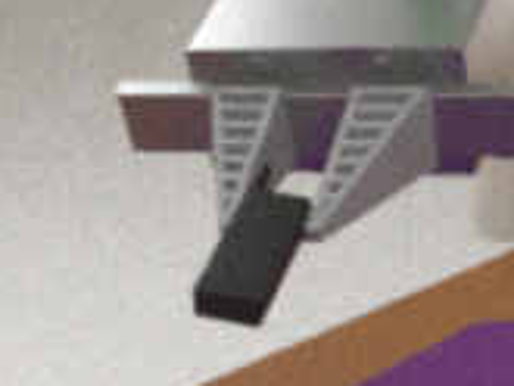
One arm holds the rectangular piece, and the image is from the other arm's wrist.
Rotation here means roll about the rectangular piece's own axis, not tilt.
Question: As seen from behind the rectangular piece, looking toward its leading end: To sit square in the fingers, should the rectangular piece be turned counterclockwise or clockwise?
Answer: clockwise
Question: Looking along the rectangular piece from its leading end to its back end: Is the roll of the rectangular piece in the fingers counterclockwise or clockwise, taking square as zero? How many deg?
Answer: clockwise, 10°
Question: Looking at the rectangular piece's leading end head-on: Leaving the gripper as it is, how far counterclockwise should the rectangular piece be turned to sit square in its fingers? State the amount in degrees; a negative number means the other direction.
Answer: 10
